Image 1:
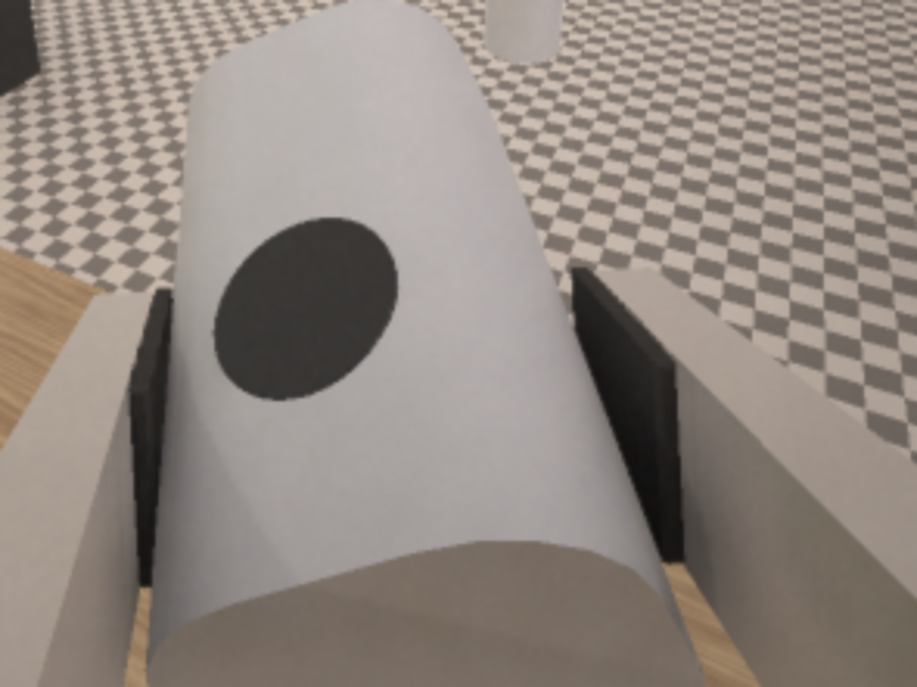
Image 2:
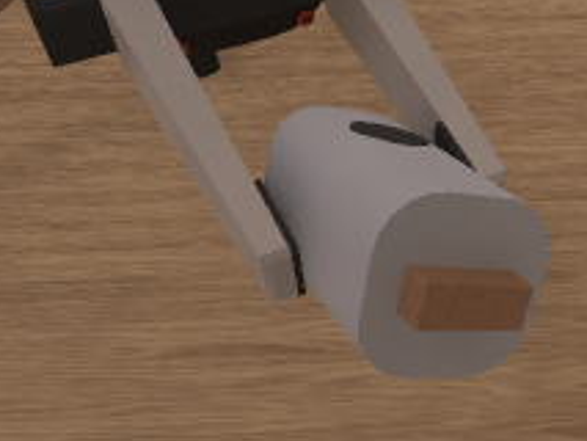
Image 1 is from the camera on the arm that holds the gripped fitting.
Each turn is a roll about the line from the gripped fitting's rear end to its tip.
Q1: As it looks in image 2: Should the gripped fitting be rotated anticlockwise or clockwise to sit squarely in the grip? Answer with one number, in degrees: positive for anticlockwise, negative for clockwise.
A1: 24.3

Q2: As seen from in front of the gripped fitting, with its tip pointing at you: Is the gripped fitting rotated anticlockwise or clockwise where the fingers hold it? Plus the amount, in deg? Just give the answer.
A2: 24.3 degrees clockwise

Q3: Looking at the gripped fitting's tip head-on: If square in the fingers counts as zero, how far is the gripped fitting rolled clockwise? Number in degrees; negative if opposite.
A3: 24.3
